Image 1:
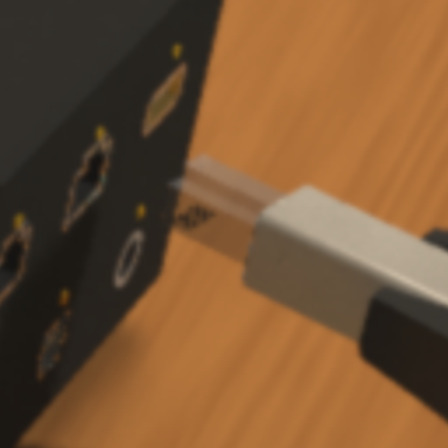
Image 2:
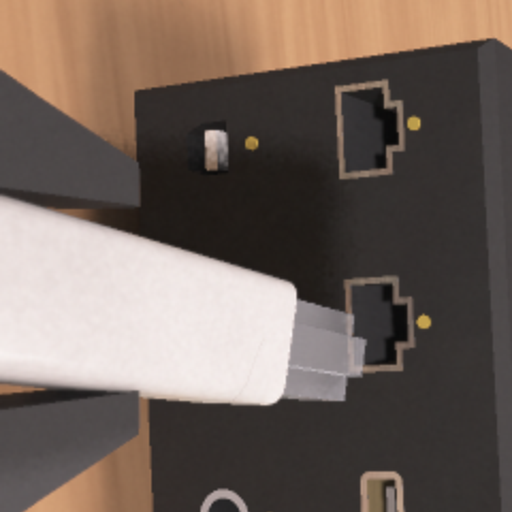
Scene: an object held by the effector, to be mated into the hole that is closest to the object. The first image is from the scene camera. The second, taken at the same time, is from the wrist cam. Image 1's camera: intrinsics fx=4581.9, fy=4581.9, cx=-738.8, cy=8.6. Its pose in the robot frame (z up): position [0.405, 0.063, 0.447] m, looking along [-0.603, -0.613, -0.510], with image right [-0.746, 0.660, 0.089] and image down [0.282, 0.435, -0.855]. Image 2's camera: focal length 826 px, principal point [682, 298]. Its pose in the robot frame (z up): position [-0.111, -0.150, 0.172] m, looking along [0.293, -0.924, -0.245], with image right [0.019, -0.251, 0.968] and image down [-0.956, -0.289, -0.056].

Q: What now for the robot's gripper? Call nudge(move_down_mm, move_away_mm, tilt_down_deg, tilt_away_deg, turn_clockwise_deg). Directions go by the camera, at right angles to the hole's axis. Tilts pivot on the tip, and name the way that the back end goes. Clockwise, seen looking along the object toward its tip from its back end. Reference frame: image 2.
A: nudge(-4.2, 1.9, 11, 1, -3)

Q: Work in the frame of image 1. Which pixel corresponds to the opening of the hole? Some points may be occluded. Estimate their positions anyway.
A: [87, 183]

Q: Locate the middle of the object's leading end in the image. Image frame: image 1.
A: [184, 191]

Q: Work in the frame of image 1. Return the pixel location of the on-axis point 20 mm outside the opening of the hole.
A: [216, 232]

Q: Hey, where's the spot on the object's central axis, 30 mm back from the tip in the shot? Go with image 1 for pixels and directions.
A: [364, 279]

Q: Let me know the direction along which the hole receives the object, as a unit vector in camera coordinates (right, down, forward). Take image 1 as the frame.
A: [-0.85, -0.33, 0.41]

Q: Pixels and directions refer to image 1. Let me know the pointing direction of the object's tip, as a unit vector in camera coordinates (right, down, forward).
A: [-0.73, -0.39, 0.56]

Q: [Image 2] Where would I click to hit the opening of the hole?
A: [373, 324]

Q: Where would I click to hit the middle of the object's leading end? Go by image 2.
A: [329, 357]

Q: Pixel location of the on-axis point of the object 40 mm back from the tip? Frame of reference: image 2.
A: [39, 303]

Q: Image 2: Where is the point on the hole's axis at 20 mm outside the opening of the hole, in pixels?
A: [278, 329]

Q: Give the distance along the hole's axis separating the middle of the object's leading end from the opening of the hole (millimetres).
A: 13 mm

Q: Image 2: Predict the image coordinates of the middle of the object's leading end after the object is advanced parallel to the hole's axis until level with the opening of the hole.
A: [386, 351]

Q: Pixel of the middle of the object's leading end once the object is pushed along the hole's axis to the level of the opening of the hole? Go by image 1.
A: [101, 159]

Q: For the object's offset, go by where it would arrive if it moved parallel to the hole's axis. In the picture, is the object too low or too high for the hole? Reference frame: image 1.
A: It's too high in the picture.
